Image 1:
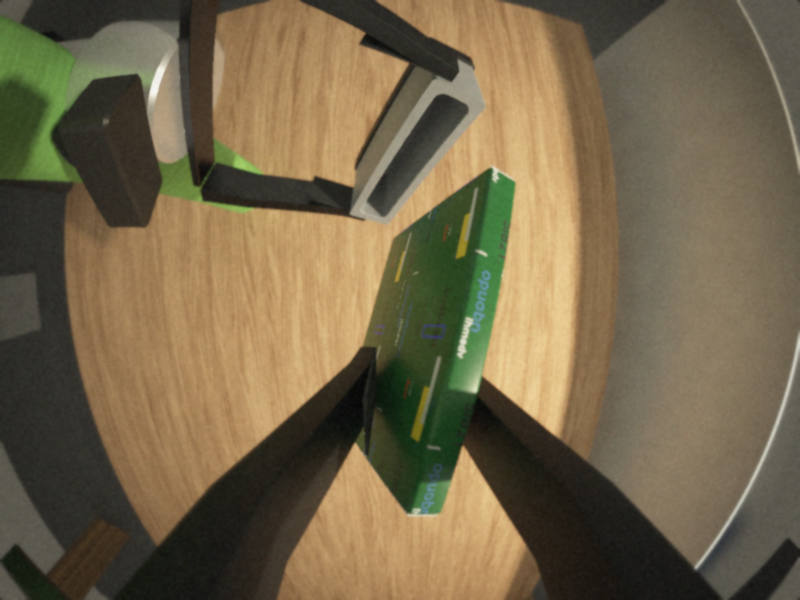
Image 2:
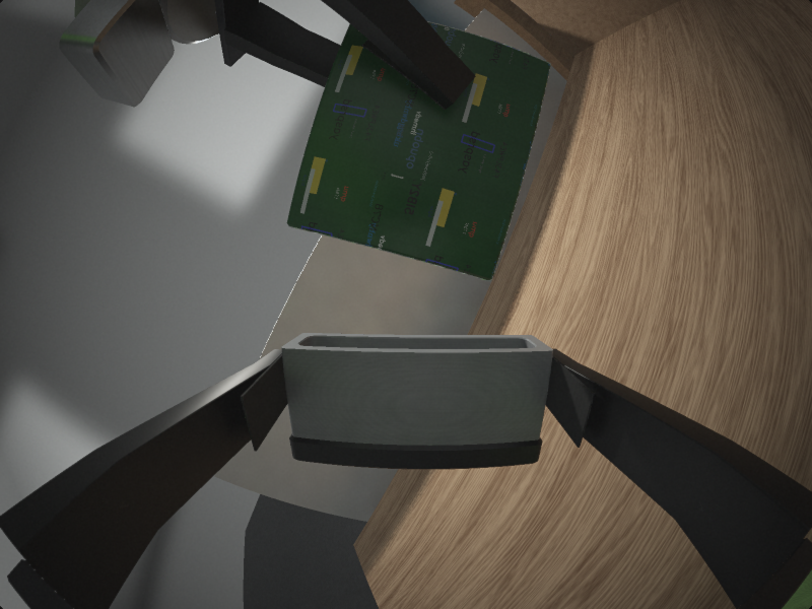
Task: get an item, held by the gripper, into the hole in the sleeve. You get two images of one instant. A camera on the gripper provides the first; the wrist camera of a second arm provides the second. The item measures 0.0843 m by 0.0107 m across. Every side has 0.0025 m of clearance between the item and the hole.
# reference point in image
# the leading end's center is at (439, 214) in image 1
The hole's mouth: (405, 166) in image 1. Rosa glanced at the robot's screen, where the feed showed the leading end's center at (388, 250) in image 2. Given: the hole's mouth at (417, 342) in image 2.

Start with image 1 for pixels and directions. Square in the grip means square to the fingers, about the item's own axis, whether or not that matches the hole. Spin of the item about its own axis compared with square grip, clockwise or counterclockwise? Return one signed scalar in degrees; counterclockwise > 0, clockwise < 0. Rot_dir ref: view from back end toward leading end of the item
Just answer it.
-21

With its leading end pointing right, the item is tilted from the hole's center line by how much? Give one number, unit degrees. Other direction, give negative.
15

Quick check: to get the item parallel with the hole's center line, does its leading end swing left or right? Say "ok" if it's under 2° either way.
left

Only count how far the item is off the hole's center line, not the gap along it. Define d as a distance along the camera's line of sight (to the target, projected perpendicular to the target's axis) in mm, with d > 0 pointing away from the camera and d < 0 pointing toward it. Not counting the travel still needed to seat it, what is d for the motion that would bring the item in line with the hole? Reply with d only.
5

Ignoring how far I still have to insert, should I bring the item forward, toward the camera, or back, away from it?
I should bring it back.

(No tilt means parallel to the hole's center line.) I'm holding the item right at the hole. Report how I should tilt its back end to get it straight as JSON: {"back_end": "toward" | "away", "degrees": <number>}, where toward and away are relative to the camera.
{"back_end": "toward", "degrees": 10}

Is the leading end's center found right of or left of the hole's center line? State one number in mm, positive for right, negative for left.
15

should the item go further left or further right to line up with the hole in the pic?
further left

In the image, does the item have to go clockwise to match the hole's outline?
Yes.

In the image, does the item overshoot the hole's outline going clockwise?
No.

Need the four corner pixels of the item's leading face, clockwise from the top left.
(394, 237), (492, 165), (515, 178), (409, 243)

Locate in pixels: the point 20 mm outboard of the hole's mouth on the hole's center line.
(405, 197)

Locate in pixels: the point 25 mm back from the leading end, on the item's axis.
(425, 270)

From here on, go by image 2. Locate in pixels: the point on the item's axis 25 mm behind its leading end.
(405, 189)

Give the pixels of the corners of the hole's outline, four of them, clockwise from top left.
(296, 345), (309, 335), (525, 337), (538, 347)

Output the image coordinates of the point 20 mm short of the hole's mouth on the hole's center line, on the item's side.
(417, 289)

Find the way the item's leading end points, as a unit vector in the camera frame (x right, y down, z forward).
[-0.27, 0.92, 0.27]

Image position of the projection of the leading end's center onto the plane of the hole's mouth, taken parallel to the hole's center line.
(388, 336)

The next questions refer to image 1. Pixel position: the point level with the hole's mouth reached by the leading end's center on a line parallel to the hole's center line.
(435, 158)

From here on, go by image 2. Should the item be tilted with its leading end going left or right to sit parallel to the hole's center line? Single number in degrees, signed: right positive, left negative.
15

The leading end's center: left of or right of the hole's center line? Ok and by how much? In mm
11 mm left
